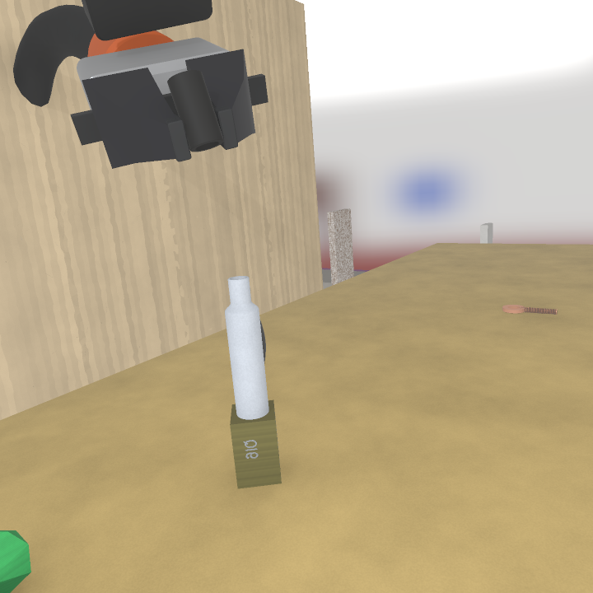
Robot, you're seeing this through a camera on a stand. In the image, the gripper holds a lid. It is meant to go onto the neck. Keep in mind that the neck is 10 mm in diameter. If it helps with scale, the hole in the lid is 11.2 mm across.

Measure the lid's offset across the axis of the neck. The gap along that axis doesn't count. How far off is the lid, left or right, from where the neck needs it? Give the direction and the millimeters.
7 mm left

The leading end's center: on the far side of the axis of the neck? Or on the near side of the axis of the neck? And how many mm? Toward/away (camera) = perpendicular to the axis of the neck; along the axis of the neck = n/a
Unclear from this view: somewhere between 10 mm to the near side and 1 mm to the far side. I'd look again from closer, or from another side.

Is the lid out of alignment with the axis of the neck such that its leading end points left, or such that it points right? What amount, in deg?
12° right

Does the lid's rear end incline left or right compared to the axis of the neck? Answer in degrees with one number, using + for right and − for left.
-12

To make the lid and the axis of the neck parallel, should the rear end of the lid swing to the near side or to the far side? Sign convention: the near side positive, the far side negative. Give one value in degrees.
7

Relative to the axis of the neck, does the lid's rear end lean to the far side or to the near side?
Far side

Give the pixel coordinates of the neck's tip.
(238, 277)

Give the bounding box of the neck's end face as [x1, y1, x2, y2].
[227, 275, 248, 280]

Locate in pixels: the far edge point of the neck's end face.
(237, 276)

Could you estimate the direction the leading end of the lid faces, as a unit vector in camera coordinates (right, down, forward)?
[0.30, 0.94, 0.14]

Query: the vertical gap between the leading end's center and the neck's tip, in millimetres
60

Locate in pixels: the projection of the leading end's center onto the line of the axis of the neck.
(223, 145)

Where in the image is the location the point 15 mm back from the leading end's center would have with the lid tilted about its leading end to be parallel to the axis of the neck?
(203, 110)

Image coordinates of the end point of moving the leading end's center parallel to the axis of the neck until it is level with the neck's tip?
(222, 280)
